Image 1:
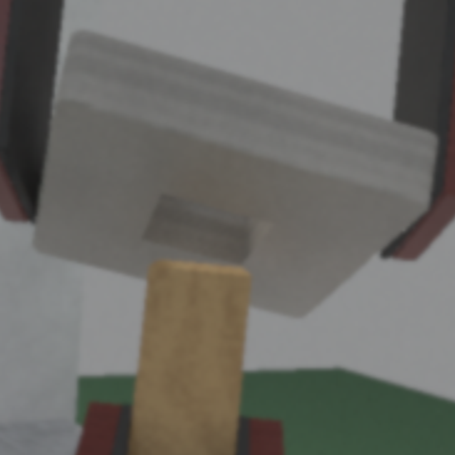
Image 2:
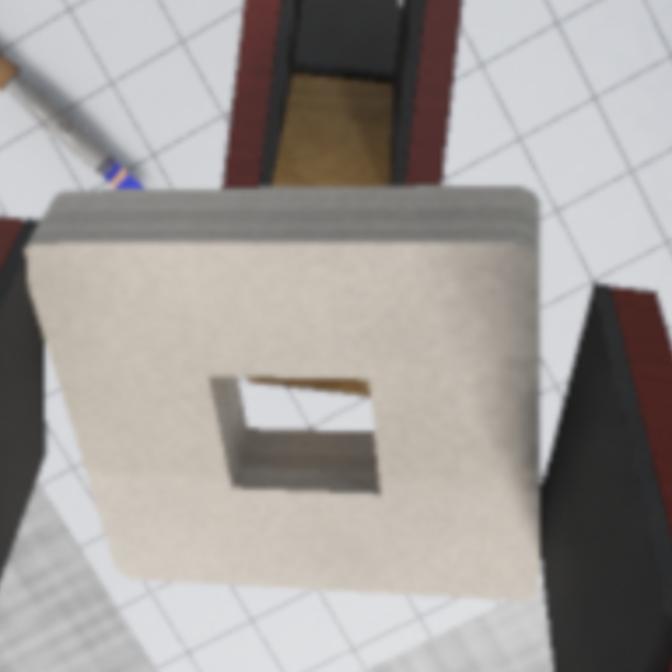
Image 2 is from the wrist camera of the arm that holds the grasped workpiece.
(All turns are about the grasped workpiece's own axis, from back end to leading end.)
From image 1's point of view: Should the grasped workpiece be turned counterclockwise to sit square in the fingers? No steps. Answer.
yes
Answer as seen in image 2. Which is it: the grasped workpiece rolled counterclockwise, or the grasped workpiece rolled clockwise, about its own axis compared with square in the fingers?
counterclockwise
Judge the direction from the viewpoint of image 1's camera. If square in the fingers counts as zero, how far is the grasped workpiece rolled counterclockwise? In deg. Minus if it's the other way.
-11.5
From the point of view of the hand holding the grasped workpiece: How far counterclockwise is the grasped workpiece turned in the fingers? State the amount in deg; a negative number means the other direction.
11.5
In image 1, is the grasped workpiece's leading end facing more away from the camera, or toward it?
toward
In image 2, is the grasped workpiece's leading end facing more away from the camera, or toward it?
away
